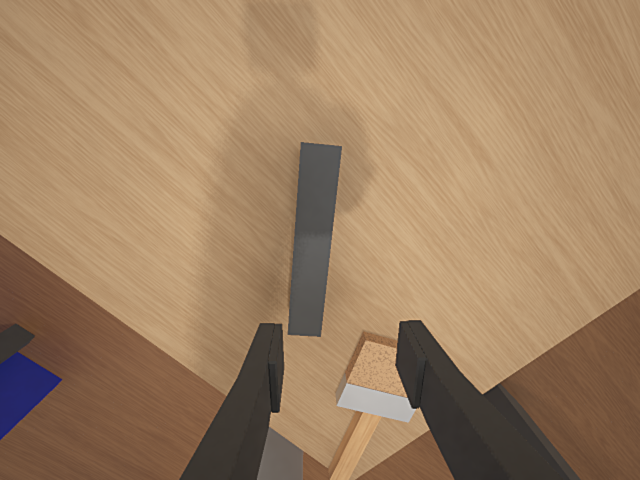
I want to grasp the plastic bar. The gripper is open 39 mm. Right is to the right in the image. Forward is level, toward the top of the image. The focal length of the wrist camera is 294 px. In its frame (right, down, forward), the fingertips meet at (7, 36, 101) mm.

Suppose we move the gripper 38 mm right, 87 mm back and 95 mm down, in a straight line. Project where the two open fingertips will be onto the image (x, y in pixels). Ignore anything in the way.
(349, 357) and (401, 356)

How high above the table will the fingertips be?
32 mm

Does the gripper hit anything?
No

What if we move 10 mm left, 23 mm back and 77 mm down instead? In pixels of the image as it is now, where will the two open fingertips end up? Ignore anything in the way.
(279, 295) and (342, 294)

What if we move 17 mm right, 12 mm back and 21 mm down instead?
(329, 335) and (420, 333)

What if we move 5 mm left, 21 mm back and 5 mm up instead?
(271, 405) and (382, 402)
